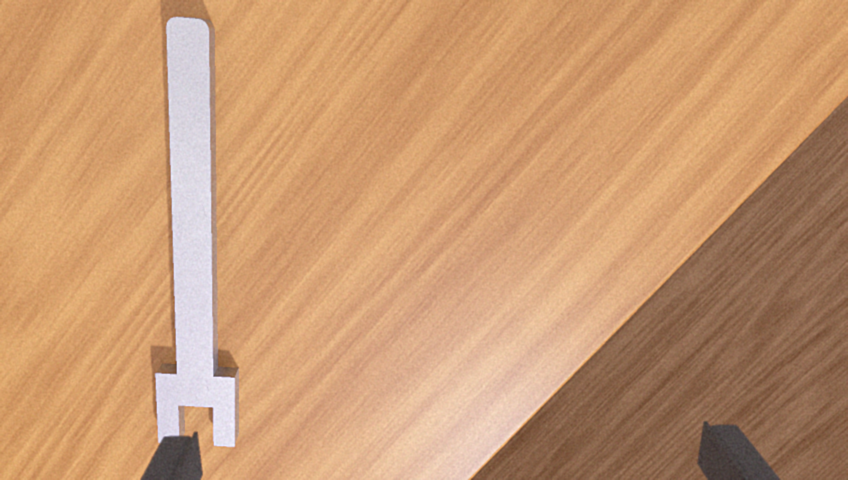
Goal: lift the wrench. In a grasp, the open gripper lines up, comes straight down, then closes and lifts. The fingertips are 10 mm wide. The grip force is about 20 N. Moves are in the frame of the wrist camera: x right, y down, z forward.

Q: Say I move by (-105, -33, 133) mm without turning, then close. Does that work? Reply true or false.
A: false

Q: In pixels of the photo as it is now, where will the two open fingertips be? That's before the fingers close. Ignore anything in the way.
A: (40, 266) and (302, 263)

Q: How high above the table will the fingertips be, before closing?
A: 16 mm
